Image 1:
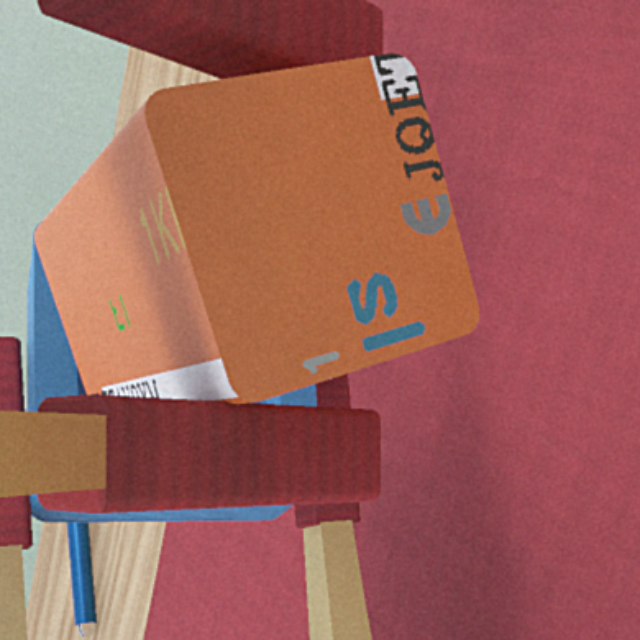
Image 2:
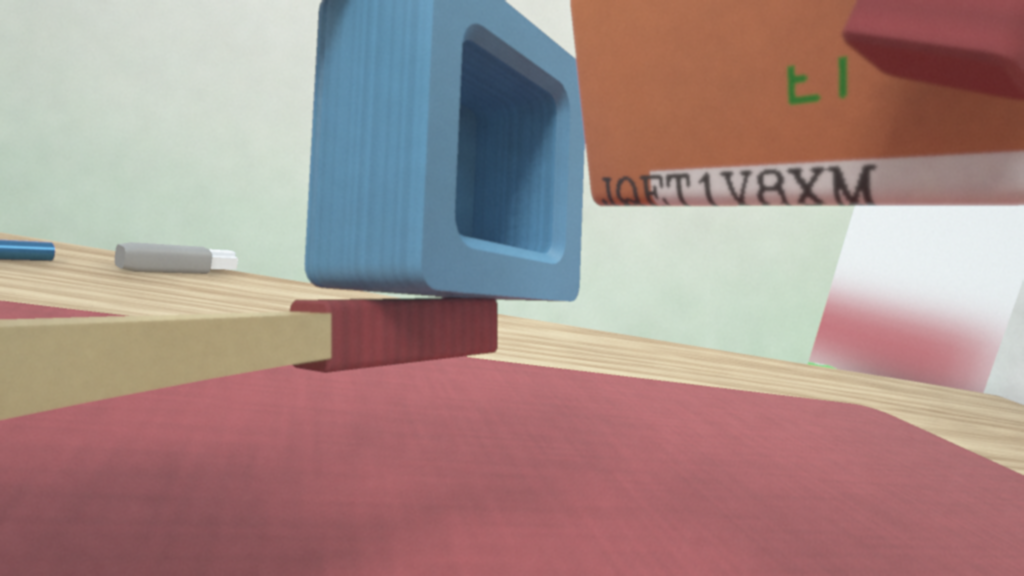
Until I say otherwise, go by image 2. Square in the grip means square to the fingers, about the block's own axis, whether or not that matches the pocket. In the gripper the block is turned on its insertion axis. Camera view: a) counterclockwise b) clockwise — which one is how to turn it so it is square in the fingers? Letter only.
b
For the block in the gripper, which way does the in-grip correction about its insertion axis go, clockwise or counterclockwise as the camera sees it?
clockwise
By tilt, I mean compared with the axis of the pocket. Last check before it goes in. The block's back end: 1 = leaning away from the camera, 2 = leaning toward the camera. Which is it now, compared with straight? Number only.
2
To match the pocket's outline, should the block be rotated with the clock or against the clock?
with
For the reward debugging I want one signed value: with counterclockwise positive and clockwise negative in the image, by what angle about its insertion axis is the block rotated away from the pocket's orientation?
20°
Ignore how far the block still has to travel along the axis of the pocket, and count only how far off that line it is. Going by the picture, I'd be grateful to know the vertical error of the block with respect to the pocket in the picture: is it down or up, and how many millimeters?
Up, 6.8 mm
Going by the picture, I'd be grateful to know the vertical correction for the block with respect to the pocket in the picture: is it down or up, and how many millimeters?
Down, 6.8 mm
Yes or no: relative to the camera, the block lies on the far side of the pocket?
Yes
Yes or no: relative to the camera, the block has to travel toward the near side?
Yes
